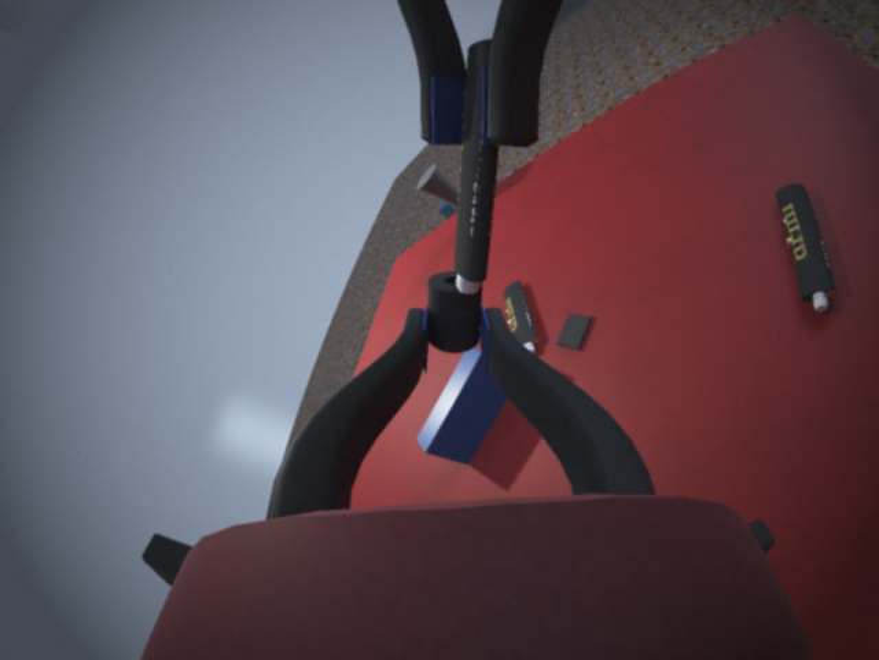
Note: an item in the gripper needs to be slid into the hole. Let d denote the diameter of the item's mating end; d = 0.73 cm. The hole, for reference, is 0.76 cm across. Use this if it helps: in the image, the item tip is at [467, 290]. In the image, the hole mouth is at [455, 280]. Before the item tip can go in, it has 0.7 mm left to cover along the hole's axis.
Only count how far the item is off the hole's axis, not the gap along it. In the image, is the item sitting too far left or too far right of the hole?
Right
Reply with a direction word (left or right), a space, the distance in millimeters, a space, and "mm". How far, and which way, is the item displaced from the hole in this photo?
right 4.2 mm
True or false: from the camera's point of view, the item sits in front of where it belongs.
True
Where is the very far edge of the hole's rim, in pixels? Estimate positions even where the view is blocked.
[455, 276]
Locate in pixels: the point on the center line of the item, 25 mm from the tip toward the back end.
[474, 210]
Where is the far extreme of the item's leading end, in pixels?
[467, 286]
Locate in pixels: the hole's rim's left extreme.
[443, 279]
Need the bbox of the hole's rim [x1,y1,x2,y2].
[443, 276, 466, 284]
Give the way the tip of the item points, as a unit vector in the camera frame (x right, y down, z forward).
[-0.05, 0.87, 0.48]
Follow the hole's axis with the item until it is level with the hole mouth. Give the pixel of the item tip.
[467, 291]
